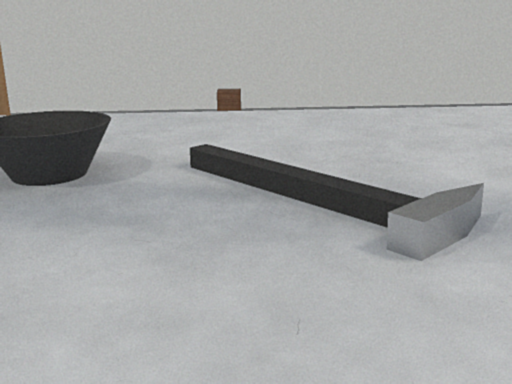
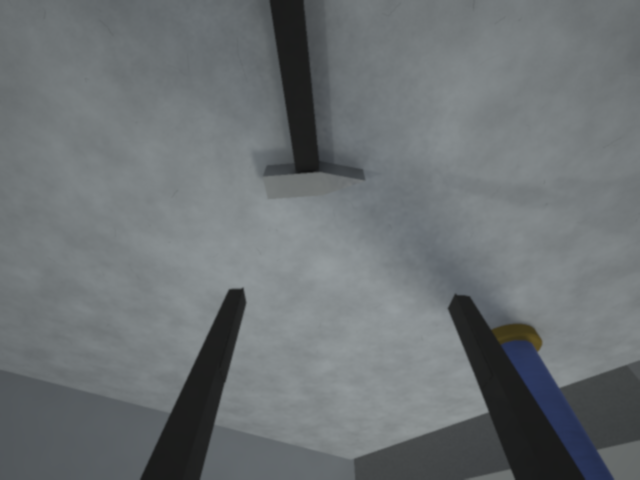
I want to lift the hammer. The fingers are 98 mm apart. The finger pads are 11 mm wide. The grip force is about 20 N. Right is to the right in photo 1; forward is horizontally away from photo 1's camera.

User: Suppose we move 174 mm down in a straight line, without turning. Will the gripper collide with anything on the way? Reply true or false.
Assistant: false
